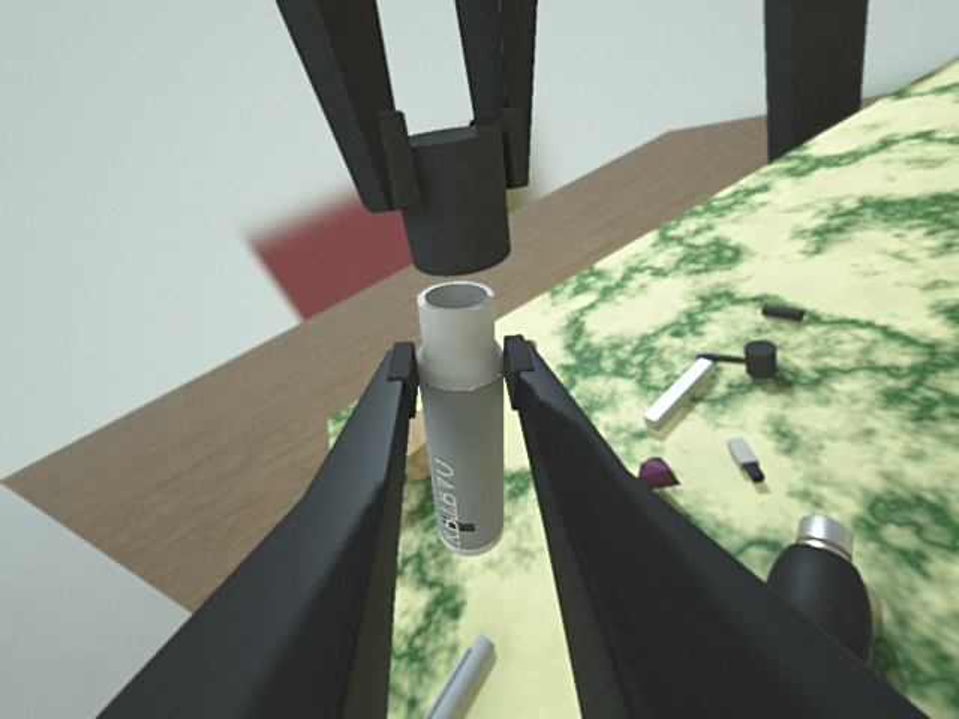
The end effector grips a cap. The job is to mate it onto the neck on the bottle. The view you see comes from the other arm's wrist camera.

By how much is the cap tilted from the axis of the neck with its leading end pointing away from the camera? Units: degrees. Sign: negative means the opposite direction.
4
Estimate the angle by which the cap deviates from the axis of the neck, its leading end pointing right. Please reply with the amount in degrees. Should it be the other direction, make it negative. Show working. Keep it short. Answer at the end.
Leading end at (462, 255)
20 mm back along its center line: (447, 166)
If it were straight, that would be at (456, 164)
The difference has a component of 9.2 px left
At about 4.72 px/mm, that's 9.2 / 4.72 = 1.9 mm
Its tail end leans asin(1.9 / 20) = 5° that way, so its leading end points right
Answer: 5
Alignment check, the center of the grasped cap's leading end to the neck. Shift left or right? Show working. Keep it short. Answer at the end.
Leading end at (462, 255), neck at (456, 295)
Gap along the axis ≈ 9.6 mm
Pushed straight on, it lands at (464, 293)
Its miss has a component of 8.1 px right
Scale that way ≈ 4.01 px/mm
Offset = 8.1 / 4.01 = 2.0 mm
Answer: left
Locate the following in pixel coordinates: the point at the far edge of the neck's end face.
(455, 281)
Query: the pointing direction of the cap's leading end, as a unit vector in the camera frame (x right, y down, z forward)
[0.13, 0.82, 0.56]
